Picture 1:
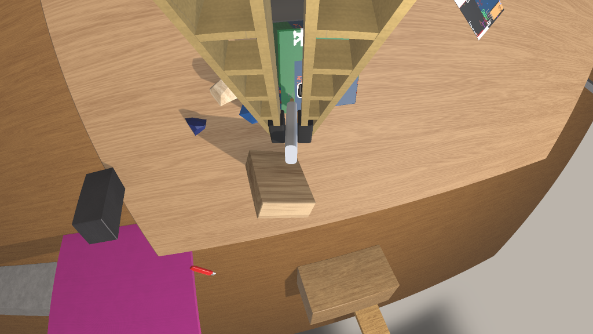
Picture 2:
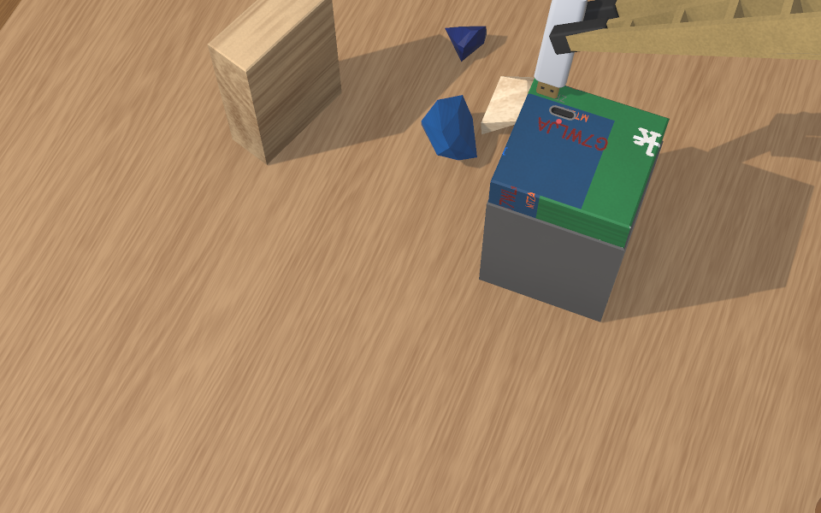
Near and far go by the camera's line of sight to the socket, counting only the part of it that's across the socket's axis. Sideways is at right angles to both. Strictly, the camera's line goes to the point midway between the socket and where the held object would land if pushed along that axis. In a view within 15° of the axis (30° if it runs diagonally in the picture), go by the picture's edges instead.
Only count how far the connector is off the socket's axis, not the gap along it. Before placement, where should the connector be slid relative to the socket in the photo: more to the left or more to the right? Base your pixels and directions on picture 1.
It should be slid more to the right.
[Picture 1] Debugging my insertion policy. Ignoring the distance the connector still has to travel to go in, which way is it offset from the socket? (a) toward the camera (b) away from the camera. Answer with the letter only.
b
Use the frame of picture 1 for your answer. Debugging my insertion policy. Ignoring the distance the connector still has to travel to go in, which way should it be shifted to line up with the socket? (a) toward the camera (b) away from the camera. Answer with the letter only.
a
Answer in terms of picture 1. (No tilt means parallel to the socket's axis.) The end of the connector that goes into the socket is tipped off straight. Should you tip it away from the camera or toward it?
toward
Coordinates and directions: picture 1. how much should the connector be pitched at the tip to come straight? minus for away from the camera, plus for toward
+7°
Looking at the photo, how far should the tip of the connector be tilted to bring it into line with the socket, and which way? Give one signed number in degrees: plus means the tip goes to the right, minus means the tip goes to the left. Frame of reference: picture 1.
-14°
